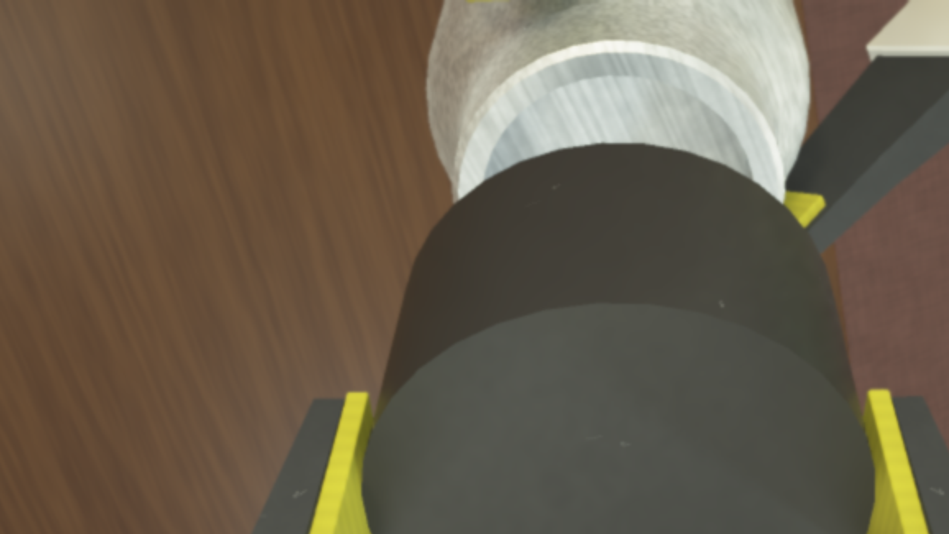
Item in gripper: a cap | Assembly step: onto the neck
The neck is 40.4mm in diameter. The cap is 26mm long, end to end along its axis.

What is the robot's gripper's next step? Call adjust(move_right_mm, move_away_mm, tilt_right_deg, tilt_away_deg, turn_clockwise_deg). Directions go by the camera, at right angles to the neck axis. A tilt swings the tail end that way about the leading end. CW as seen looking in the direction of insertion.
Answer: adjust(0.0, 0.0, 0, 0, 0)
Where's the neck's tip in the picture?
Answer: (618, 205)
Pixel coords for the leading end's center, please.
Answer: (618, 337)
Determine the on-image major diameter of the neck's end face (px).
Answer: 319
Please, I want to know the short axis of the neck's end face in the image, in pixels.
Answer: 281
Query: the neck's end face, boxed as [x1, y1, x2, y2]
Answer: [459, 51, 777, 333]
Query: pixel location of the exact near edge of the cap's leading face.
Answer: (618, 140)
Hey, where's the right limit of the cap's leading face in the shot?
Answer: (832, 337)
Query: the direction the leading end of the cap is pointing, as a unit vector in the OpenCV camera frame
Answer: [0.01, -0.67, 0.74]
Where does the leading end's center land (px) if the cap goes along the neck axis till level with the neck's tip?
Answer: (618, 205)
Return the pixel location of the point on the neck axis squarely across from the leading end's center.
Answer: (618, 337)
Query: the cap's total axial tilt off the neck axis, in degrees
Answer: 0
